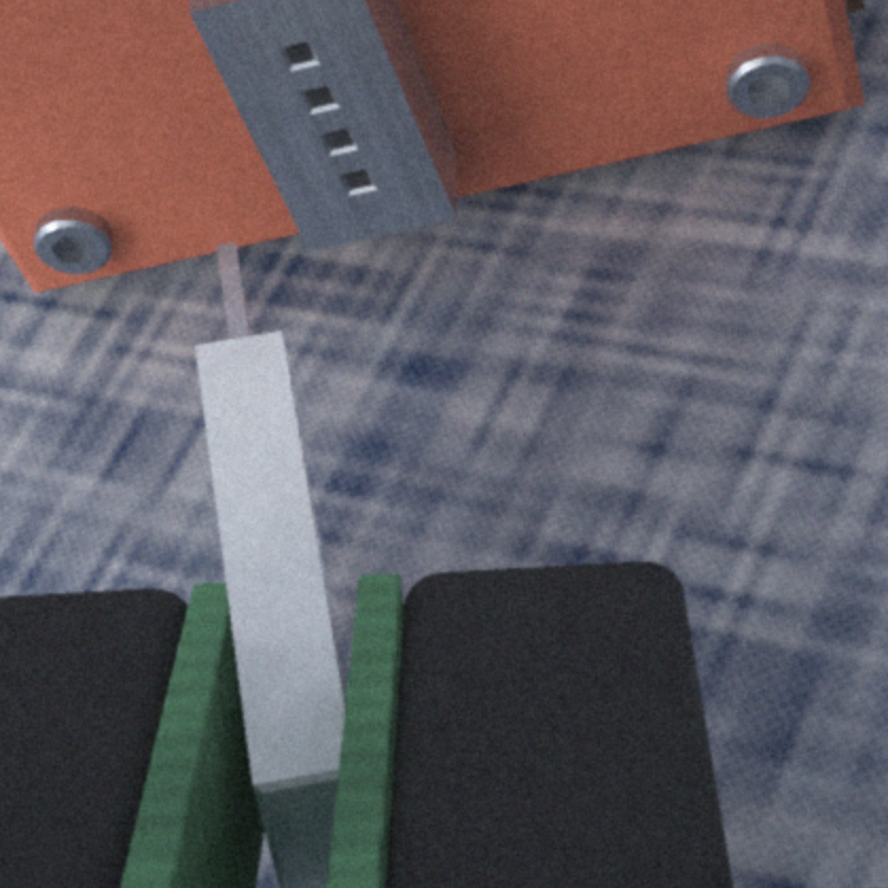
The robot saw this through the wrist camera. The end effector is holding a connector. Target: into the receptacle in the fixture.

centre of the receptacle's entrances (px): [329, 121]
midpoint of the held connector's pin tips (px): [240, 316]
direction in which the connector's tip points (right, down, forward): [-0.18, -0.75, 0.64]
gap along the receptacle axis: 13 mm
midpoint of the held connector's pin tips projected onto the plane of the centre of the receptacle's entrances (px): [248, 161]
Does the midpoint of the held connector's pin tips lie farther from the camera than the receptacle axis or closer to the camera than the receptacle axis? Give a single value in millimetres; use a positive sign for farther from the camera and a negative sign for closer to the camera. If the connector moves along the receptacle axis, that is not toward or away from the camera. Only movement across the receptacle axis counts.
4
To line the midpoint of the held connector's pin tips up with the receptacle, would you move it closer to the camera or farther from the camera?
closer
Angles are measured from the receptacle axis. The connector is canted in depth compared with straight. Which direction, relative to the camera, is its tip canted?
Away from the camera
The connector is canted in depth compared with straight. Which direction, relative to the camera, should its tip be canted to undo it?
Toward the camera
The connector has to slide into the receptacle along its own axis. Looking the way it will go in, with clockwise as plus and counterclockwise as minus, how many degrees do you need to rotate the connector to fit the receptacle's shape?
-13°
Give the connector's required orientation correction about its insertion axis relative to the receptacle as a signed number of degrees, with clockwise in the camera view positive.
-13°
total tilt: 9°
